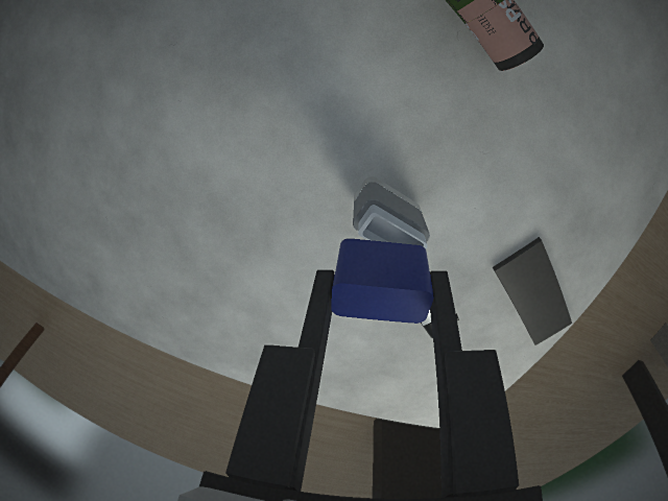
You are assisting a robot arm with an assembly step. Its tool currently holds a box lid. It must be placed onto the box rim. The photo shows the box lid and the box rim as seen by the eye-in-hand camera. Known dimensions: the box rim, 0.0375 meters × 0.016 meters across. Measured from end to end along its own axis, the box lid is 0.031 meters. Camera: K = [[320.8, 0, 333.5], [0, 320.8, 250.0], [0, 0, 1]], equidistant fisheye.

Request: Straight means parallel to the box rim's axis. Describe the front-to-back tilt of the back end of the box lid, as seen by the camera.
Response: Leaning away from the camera

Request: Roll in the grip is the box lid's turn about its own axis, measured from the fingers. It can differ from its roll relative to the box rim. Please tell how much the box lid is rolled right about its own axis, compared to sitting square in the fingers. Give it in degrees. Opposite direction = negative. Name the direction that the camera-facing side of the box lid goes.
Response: 7

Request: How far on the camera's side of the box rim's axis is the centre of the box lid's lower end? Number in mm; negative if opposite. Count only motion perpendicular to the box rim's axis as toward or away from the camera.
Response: 1.5

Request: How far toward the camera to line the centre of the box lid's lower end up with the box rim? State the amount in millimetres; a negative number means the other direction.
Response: -1.5

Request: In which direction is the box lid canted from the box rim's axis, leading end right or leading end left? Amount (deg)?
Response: right, 4°

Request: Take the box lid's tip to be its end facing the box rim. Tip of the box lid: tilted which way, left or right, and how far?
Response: 4° to the right

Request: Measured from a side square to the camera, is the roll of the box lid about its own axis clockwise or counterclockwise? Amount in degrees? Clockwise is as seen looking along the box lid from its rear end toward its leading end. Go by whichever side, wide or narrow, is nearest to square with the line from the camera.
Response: clockwise, 7°

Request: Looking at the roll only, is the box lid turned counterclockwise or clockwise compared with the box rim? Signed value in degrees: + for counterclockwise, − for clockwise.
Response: 28

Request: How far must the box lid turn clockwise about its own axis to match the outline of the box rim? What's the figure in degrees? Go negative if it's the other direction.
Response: 28

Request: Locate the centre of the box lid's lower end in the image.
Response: [382, 258]

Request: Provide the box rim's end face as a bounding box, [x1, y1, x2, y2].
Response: [356, 211, 429, 265]

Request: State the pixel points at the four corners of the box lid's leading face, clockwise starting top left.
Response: [340, 237], [428, 245], [419, 277], [338, 269]

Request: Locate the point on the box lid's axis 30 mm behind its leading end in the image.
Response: [381, 303]

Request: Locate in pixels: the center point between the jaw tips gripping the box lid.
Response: [381, 278]

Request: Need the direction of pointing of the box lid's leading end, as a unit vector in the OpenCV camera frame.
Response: [0.12, -0.61, 0.78]

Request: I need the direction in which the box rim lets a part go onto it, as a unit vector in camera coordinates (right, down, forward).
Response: [0.08, -0.53, 0.85]

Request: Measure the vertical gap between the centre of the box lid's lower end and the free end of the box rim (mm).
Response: 18.9 mm

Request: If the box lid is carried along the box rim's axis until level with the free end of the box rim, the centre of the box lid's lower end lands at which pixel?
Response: [380, 238]

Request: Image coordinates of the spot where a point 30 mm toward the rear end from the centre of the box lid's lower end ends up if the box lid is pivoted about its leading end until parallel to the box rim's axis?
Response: [385, 297]

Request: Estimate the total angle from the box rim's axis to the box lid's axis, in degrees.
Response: 6°
